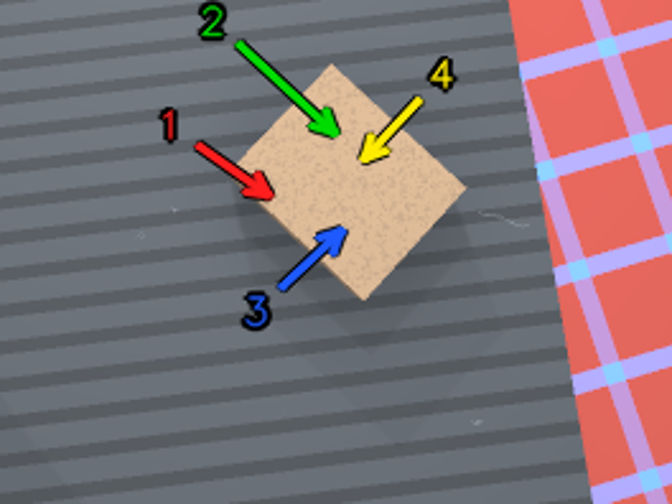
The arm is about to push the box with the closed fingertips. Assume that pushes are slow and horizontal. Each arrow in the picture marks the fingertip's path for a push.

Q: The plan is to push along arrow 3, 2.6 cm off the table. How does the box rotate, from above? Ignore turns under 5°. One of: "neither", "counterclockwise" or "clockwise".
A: counterclockwise
